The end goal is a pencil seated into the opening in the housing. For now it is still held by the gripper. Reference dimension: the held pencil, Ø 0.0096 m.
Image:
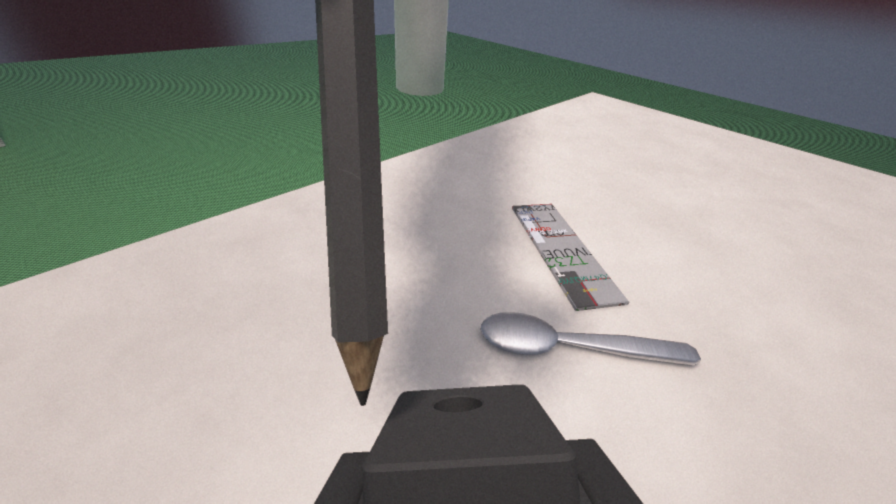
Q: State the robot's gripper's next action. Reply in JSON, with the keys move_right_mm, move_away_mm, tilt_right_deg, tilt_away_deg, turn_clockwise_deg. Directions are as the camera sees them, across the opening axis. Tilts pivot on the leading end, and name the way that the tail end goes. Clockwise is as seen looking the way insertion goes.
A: {"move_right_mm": 17.6, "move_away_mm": 12.9, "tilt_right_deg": -1, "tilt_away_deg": 8, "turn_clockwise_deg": 0}
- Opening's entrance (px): (458, 403)
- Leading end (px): (363, 404)
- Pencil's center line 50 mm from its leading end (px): (349, 105)
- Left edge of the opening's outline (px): (433, 405)
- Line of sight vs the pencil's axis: 66°
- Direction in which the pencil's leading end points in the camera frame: [0.04, 1.00, 0.04]
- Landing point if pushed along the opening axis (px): (364, 437)
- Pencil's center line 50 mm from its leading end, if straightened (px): (351, 121)
